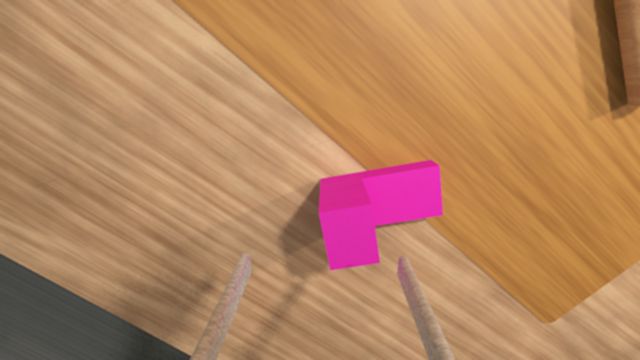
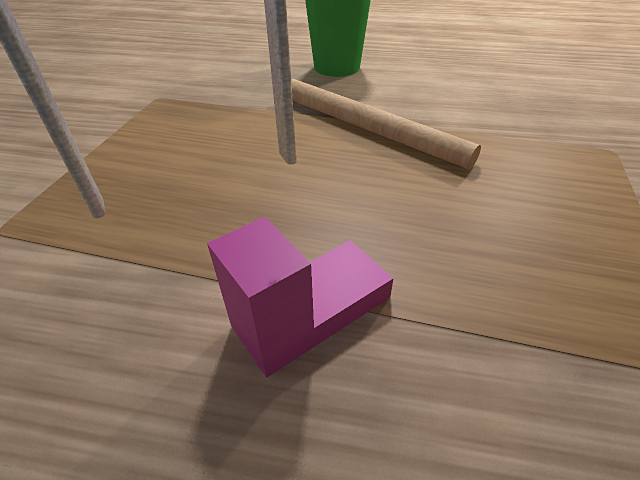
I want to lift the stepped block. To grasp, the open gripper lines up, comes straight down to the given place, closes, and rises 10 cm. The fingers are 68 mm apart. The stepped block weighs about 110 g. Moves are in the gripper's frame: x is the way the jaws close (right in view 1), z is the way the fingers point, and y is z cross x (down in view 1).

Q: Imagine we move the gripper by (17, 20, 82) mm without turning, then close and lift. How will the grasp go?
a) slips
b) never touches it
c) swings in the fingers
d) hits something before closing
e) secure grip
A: e
